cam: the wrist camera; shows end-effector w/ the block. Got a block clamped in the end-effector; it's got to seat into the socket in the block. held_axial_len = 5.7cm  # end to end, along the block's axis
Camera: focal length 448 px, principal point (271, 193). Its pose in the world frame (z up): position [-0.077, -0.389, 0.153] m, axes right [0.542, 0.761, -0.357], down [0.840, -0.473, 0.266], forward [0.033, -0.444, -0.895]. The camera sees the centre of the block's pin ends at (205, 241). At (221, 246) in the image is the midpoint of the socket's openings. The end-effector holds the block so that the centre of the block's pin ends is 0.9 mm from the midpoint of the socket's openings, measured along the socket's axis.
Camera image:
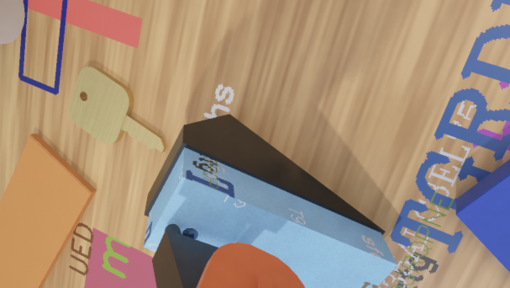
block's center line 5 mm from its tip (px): (208, 248)
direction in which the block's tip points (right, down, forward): [-0.31, -0.26, 0.91]
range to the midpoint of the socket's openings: 13.3 cm
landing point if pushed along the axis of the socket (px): (205, 239)

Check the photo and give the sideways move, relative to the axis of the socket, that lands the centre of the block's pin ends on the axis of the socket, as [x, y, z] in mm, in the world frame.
[4.3, 1.5, -3.0]

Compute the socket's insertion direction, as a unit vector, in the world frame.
[-0.51, -0.20, -0.84]

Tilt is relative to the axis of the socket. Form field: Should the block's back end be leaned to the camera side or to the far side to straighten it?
The back end should be leaned 18° to the far side.

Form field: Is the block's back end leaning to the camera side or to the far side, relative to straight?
The back end leans 18° to the camera side.

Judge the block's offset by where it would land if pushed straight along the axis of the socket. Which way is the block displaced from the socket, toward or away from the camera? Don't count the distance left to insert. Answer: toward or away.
toward

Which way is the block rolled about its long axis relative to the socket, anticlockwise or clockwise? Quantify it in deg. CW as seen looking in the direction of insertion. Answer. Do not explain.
0°

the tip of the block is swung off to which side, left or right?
left

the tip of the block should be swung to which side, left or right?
right
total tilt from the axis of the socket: 21°
